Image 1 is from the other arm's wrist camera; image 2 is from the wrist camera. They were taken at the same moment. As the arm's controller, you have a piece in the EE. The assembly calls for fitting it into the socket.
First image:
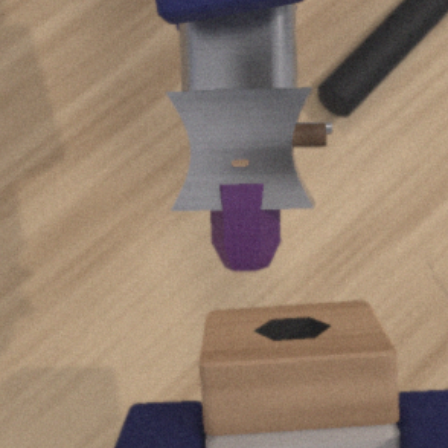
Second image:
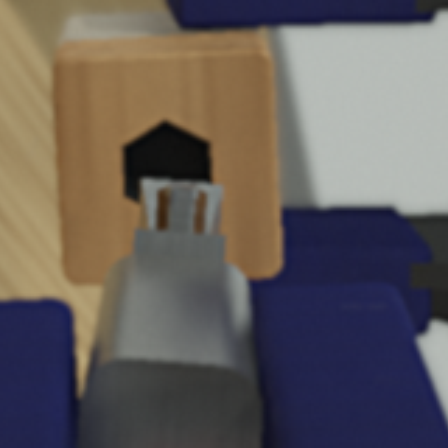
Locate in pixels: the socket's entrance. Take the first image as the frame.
[292, 328]

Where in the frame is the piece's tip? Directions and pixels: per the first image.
[246, 267]

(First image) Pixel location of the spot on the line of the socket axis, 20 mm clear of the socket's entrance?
[282, 168]

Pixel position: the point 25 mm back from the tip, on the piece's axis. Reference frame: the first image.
[240, 59]

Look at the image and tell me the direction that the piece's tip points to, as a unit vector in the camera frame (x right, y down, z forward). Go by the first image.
[0.03, 0.99, 0.12]

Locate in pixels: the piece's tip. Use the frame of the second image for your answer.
[177, 252]

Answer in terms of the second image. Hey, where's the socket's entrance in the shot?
[167, 169]

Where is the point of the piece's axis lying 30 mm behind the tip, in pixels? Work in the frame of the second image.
[170, 390]

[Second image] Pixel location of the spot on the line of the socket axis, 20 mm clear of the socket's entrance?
[173, 242]

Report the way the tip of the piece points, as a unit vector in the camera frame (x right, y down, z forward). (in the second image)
[0.06, -0.08, 0.99]

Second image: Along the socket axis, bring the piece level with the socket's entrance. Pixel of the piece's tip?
[174, 222]

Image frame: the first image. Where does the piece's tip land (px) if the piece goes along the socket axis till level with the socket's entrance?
[251, 332]

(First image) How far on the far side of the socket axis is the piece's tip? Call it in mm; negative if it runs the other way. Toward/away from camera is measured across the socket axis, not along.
-0.5

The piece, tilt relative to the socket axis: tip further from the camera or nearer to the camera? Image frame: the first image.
Nearer

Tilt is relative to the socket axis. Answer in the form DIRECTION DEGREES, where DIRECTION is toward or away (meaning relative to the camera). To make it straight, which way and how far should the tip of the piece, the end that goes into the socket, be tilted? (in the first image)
away 2.5

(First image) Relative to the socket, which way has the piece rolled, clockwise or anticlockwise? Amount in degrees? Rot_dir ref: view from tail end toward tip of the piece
Clockwise, 6.4 degrees

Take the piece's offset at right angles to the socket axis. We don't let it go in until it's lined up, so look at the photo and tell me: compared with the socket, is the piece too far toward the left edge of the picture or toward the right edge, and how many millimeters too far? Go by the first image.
Toward the left edge, 5.2 mm

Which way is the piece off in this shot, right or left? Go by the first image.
It's off to the left.

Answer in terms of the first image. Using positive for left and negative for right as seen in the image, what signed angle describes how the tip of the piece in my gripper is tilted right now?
2.1°

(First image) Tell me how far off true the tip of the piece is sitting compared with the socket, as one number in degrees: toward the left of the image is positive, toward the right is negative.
2.1°

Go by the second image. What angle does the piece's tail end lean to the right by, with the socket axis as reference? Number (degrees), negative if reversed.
-2.4

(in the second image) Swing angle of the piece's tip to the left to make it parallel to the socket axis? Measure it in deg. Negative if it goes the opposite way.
2.4

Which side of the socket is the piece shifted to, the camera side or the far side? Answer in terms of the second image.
The far side, 5.2 mm.

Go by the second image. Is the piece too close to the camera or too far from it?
Too far
